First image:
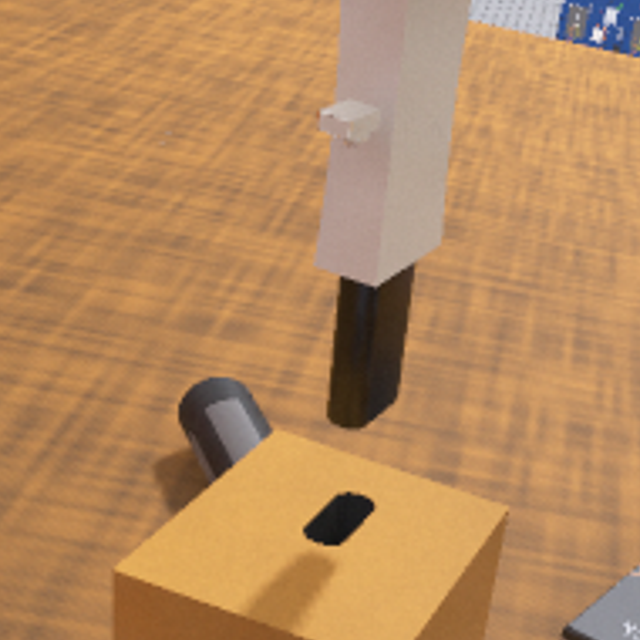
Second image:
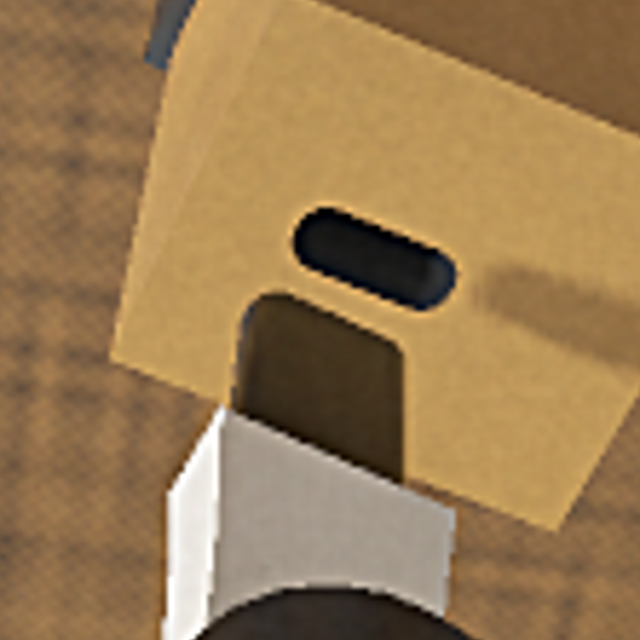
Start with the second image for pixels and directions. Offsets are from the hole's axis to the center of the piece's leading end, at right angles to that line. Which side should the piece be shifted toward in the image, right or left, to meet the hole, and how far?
Right, 2 mm

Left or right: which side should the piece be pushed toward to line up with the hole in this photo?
right

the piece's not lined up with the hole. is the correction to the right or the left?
to the right

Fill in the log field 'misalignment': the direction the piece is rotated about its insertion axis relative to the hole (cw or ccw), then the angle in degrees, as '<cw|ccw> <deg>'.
cw 3

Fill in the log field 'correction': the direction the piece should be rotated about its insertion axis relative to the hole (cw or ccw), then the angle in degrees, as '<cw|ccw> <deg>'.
ccw 3

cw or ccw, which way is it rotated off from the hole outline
cw

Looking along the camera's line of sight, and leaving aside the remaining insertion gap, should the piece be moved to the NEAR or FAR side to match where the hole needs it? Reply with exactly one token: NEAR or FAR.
FAR
